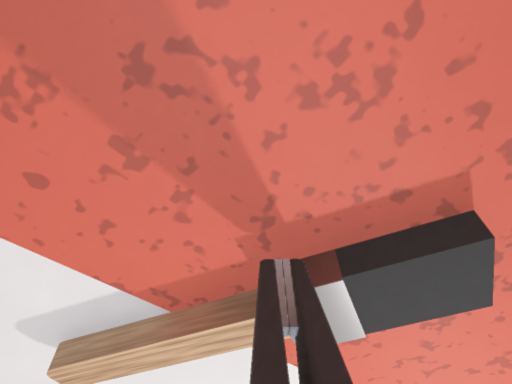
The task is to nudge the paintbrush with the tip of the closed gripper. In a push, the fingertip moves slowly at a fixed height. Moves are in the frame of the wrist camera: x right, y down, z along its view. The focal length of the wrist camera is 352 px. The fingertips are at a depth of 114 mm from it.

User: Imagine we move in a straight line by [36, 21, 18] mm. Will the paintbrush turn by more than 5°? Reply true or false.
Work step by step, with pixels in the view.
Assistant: The push goes from [281, 262] to [373, 308].
In the view, it goes mostly right.
The center of mass is at [277, 313].
The push's line passes above the center of mass.
Pushing right, above the center of mass, turns it clockwise.
Answer: true
